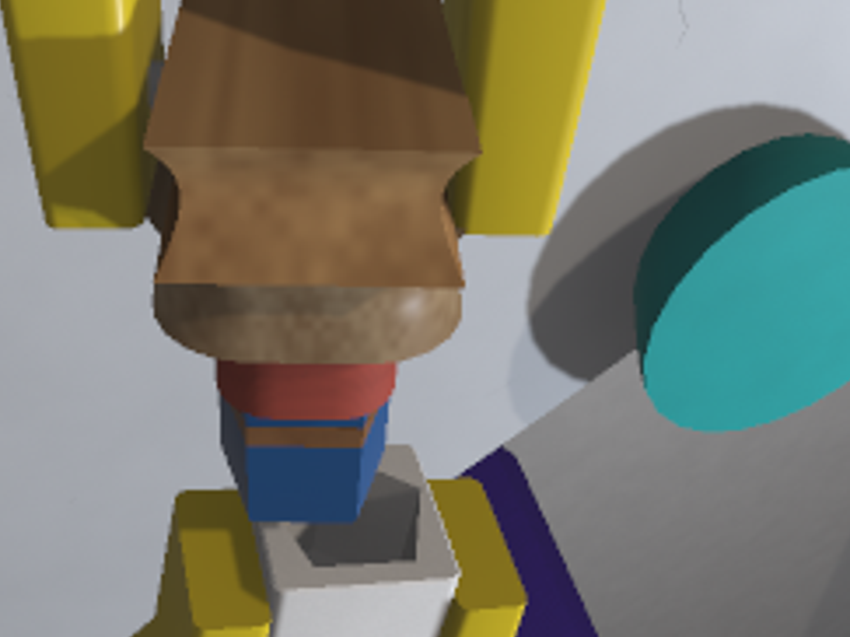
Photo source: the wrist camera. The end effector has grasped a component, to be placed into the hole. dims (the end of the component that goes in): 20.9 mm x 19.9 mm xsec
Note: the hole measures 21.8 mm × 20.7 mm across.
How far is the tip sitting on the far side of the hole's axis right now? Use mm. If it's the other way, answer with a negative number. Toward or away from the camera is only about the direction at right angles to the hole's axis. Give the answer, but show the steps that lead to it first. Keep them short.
Tip at (302, 472), hole at (349, 511)
Gap along the axis ≈ 7.7 mm
Pushed straight in, it lands at (295, 514)
Its miss has a component of 13.9 px to the near side
Scale that way ≈ 5.44 px/mm
Offset = 13.9 / 5.44 = 2.6 mm
Answer: -2.6

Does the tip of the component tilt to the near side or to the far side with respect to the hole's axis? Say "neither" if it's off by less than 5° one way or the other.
neither

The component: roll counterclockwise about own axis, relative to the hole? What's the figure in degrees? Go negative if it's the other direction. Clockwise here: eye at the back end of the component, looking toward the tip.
-11

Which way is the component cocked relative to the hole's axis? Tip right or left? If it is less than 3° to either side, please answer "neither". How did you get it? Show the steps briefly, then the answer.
Tip at (302, 472)
50 mm back along its center line: (310, 114)
If it were straight, that would be at (367, 114)
The difference has a component of 55.0 px left
At about 10.08 px/mm, that's 55.0 / 10.08 = 5.5 mm
Its back end leans asin(5.5 / 50) = 6° that way, so its tip points right
Answer: right

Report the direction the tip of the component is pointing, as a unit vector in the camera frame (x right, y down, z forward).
[-0.01, 0.75, 0.67]
